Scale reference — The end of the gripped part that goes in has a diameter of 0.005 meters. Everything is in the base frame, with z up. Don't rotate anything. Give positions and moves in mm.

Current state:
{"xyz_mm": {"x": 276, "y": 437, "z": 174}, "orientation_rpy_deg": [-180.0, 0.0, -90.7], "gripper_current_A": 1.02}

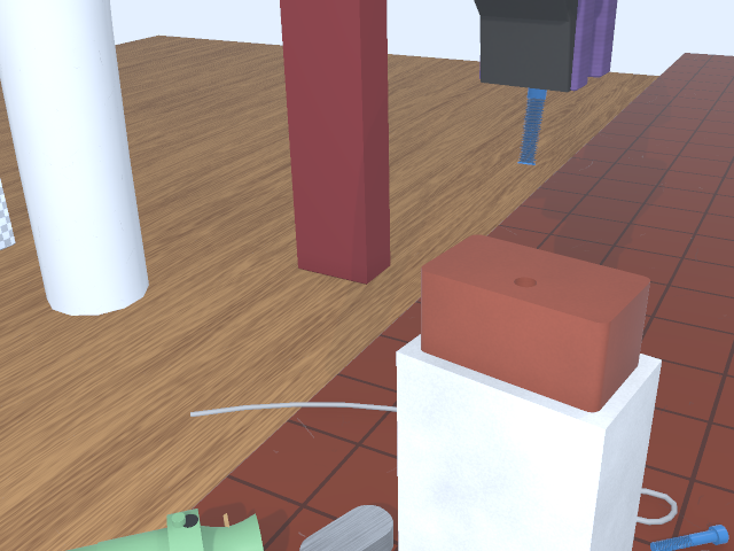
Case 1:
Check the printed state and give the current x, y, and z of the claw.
{"x": 276, "y": 437, "z": 174}
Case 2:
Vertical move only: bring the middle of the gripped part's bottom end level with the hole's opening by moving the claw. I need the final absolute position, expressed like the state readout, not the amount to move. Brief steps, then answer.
Now at {"x": 276, "y": 437, "z": 174}
Move by {"x": 0, "y": 0, "z": -35}
x: 276 + 0 = 276
y: 437 + 0 = 437
z: 174 - 35 = 139
Final answer: {"x": 276, "y": 437, "z": 139}
